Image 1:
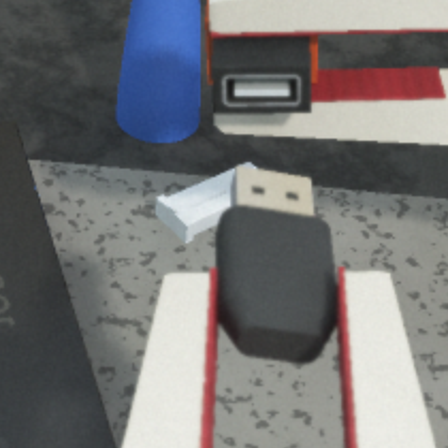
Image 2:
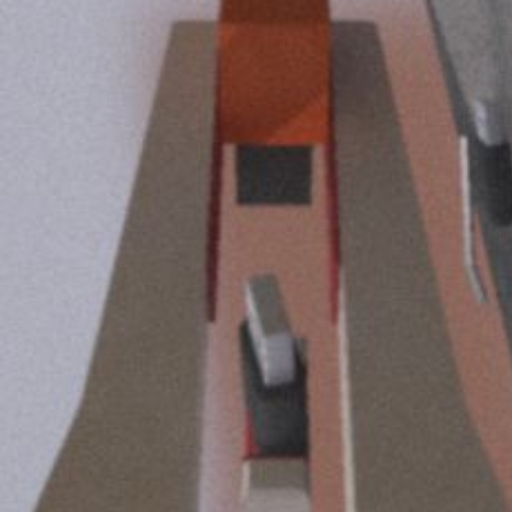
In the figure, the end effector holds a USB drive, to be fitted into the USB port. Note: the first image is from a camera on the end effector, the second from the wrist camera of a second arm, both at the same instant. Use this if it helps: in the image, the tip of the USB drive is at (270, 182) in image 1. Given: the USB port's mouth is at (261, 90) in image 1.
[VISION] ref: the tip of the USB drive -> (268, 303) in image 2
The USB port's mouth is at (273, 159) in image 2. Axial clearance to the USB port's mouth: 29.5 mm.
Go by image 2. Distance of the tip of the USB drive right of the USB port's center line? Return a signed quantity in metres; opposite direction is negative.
-0.0008
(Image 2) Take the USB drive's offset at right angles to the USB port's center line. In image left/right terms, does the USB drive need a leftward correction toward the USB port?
No
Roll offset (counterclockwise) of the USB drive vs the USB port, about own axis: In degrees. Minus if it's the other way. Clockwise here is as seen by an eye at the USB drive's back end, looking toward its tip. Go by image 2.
-14
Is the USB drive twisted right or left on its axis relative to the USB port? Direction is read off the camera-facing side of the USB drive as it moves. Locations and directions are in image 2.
Right
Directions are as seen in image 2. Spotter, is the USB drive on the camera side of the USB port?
Yes
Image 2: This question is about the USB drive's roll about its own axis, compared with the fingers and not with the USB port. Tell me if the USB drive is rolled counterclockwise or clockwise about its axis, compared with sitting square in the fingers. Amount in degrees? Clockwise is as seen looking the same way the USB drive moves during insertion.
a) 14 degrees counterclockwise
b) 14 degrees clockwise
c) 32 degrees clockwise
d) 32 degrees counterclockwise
b
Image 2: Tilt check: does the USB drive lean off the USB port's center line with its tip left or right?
Left
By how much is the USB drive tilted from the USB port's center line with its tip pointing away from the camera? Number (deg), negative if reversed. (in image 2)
2
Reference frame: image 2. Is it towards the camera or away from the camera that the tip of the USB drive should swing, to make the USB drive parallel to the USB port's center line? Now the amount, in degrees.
Towards, 2 degrees
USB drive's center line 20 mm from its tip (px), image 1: (275, 265)
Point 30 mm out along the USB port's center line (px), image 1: (260, 188)
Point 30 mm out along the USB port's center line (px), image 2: (273, 297)
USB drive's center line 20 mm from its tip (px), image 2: (273, 384)
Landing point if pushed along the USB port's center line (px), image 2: (268, 168)
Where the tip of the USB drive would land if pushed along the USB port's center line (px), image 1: (270, 86)
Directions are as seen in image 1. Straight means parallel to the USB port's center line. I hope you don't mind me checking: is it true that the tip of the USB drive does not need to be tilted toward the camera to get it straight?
Yes
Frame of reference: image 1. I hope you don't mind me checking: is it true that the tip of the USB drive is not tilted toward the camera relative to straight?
No
